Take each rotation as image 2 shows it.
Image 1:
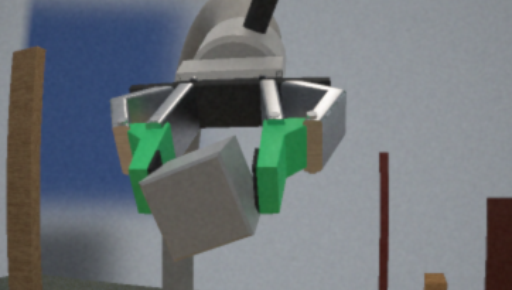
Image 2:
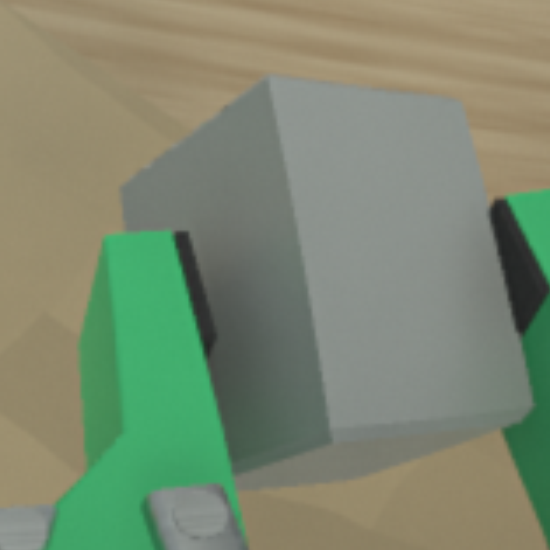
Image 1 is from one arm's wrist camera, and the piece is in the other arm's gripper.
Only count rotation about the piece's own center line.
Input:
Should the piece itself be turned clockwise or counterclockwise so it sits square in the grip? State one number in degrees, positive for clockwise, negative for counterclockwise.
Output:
-20
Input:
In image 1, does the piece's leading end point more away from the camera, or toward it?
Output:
toward
